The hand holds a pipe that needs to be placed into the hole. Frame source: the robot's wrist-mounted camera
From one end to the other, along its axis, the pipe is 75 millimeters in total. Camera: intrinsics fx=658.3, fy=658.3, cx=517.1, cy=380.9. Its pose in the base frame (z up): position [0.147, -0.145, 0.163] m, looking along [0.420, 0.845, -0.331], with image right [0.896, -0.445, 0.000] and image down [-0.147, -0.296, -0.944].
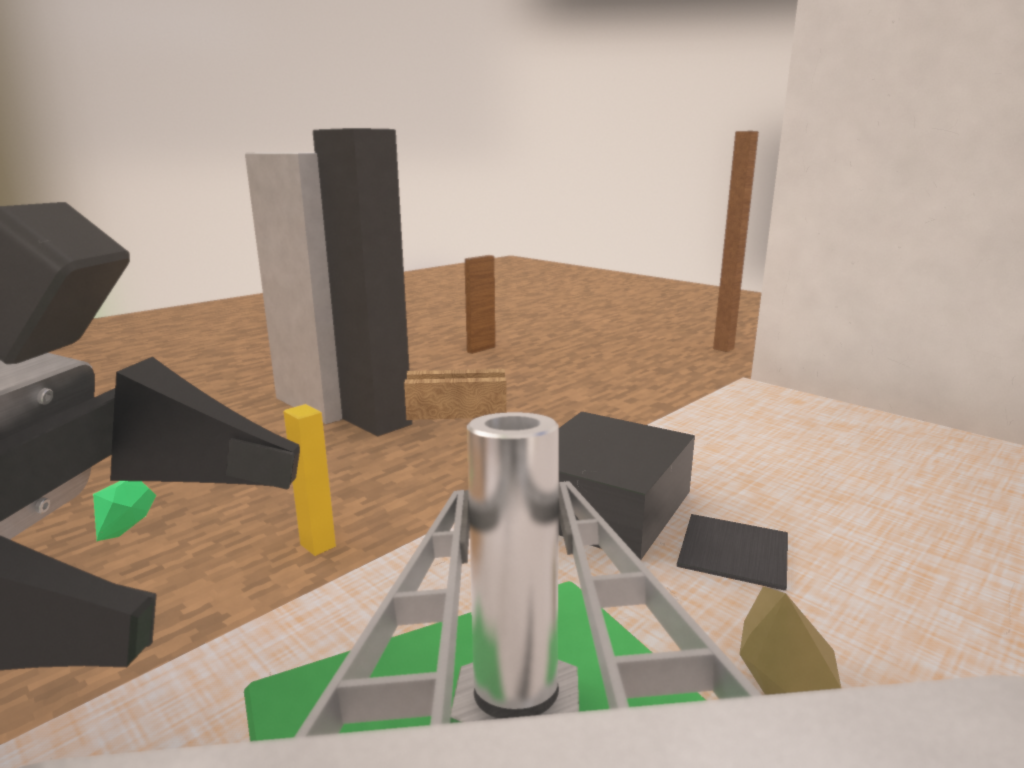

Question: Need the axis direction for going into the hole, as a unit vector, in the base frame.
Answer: [0.00, -0.11, -0.99]

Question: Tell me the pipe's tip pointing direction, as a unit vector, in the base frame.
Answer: [-0.05, -0.13, -0.99]

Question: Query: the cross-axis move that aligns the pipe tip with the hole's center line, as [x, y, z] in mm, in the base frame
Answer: [-0.5, -1.1, 0.1]

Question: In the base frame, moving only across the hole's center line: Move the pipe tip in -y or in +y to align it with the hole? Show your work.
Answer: Move right ≈ 0.0 mm, along [0.91, -0.40, 0.05]
Move away from the camera ≈ -1.2 mm, along [0.40, 0.91, -0.10]
y: 0.0 × -0.4 + -1.2 × 0.91 = -1.1 mm
So: -y

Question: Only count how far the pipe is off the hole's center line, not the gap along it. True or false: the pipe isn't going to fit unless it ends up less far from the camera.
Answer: True

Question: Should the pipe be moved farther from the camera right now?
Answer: No

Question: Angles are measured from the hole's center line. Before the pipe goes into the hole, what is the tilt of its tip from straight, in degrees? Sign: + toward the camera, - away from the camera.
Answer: +2°

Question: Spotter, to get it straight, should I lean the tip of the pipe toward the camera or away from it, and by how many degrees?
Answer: Away from the camera, 2°

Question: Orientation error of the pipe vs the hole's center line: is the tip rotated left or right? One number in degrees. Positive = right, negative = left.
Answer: -2

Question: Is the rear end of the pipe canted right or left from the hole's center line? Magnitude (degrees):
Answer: right, 2 degrees
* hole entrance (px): [516, 689]
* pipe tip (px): [515, 680]
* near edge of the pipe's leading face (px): [517, 708]
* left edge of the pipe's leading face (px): [473, 681]
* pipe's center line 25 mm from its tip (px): [514, 598]
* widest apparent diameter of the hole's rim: 85 px
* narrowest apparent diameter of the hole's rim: 59 px
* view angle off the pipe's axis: 54 degrees
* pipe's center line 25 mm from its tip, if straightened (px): [511, 600]
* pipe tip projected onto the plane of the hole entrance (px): [516, 686]
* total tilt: 3 degrees
